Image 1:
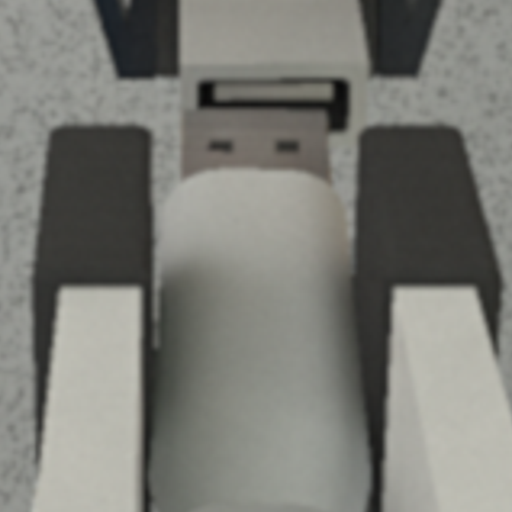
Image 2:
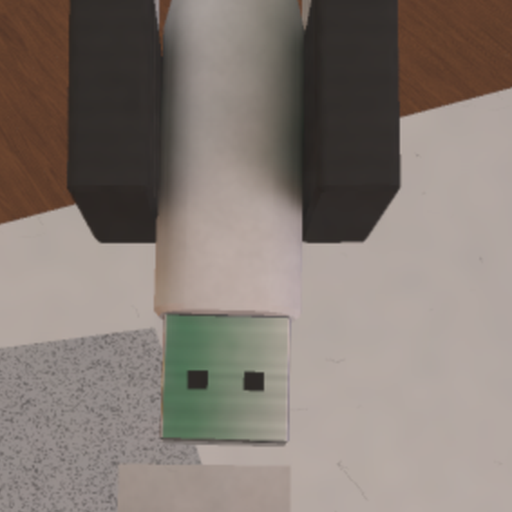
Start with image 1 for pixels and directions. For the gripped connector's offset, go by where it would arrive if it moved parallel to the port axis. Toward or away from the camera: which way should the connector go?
Toward the camera
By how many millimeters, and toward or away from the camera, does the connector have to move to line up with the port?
1 mm toward the camera.
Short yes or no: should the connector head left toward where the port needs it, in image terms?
No
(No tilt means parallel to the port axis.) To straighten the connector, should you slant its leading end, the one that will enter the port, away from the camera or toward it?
away
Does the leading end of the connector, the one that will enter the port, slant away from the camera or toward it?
toward
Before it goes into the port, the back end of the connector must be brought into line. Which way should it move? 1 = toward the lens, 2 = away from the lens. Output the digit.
1
